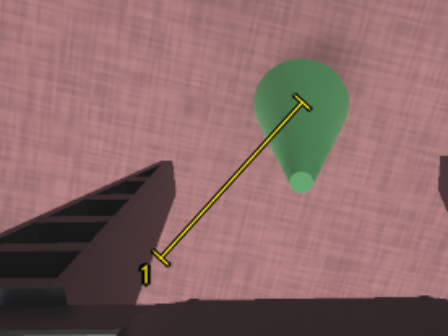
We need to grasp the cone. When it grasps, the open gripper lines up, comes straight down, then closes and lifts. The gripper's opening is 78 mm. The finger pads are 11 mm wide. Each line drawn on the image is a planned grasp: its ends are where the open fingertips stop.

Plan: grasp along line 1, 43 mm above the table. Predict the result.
A finger catches its edge, and pushes it aside.
